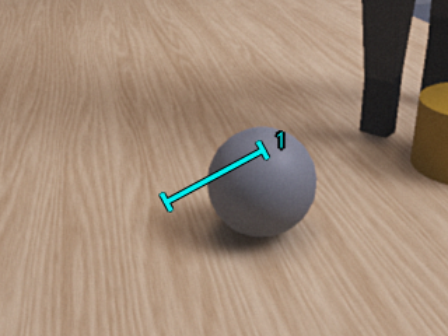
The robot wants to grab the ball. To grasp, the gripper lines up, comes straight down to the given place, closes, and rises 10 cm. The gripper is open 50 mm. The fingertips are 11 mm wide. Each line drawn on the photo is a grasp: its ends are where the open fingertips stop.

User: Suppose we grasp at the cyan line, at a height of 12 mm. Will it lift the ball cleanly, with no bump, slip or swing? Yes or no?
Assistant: No
